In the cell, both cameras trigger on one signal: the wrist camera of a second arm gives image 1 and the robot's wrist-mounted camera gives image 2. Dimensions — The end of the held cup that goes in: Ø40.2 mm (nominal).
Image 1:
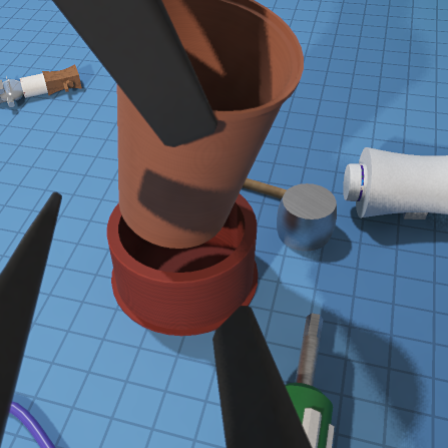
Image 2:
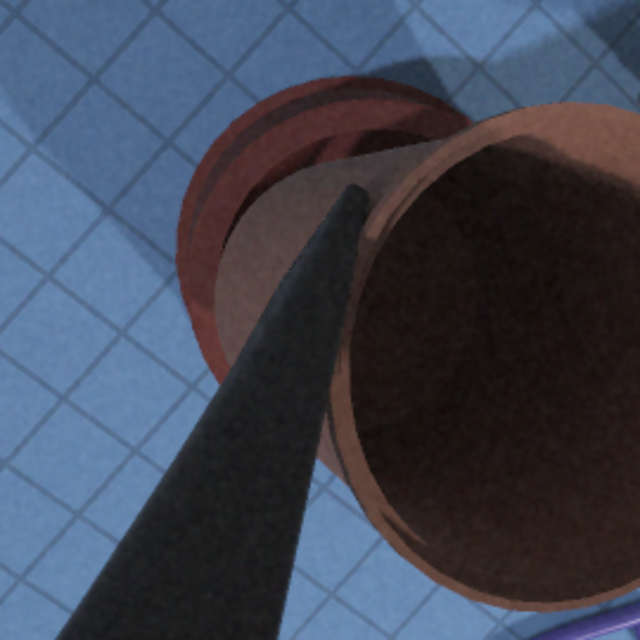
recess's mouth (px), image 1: (181, 224)
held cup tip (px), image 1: (173, 202)
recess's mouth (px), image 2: (379, 286)
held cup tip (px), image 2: (354, 300)
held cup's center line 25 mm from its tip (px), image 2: (418, 318)
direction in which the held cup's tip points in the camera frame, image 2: [-0.48, -0.13, 0.87]
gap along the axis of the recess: 0.75 cm
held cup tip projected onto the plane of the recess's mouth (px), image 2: (348, 290)
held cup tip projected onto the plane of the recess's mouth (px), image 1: (174, 217)
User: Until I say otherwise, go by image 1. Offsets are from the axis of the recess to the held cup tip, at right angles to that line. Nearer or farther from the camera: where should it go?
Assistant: nearer
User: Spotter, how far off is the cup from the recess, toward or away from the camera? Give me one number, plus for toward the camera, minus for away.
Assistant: -4.0 mm
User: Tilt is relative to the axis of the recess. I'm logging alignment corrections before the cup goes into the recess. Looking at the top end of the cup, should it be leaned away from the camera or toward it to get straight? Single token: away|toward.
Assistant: away
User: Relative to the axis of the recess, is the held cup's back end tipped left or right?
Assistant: right
